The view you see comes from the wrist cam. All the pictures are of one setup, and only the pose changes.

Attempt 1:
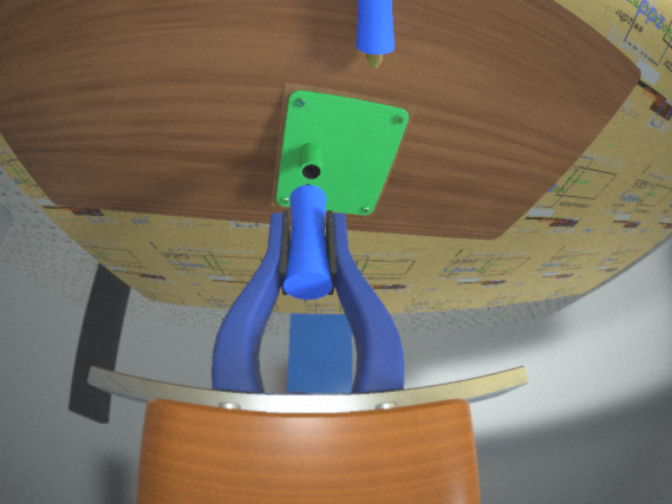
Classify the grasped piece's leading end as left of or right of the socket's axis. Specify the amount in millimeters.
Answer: Left, 1.7 mm
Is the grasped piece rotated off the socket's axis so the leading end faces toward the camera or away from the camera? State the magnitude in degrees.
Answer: Away, 3°
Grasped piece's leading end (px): [308, 186]

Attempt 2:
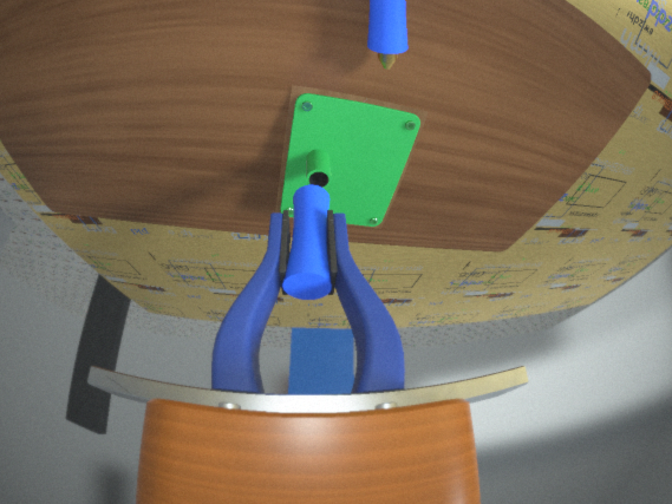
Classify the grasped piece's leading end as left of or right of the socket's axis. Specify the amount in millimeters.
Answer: Left, 3.1 mm
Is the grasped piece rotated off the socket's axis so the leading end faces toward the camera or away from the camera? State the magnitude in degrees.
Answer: 0°
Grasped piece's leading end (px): [312, 186]
